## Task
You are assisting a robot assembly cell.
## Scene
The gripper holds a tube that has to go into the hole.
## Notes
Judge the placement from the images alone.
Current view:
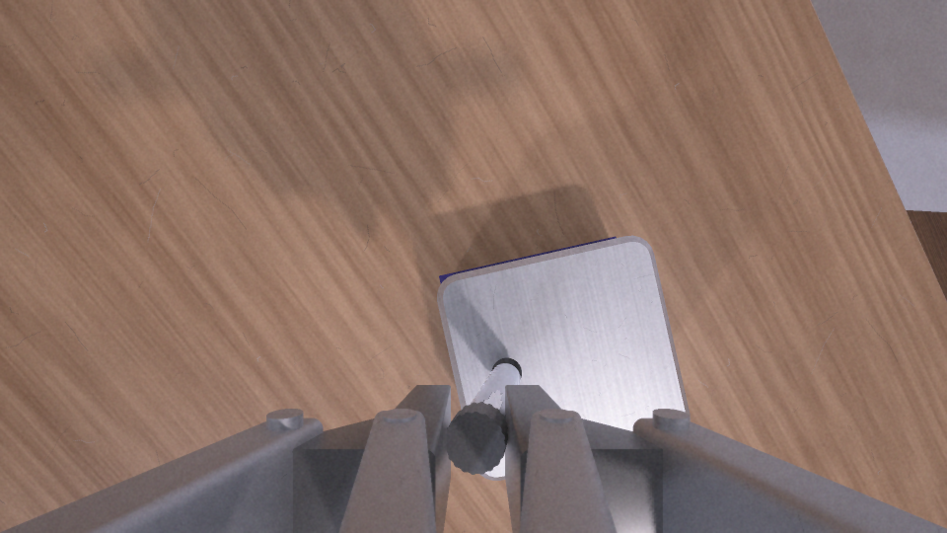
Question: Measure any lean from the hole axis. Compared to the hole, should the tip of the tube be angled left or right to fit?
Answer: Left.
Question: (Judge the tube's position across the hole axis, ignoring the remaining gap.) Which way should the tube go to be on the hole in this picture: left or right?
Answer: right
